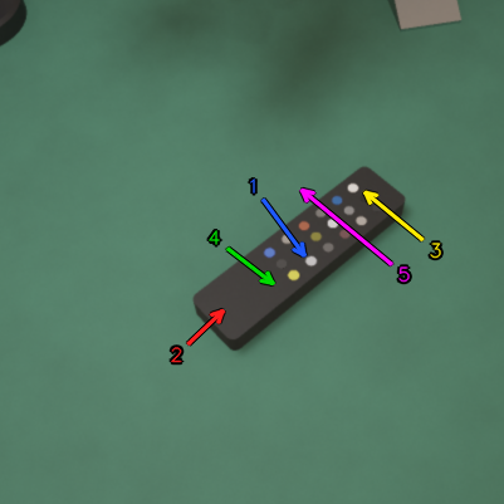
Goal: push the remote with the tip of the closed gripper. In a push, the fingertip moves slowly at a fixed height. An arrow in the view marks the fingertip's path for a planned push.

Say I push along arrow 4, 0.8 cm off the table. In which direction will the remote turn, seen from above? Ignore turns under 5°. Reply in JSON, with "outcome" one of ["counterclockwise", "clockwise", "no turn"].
{"outcome": "counterclockwise"}
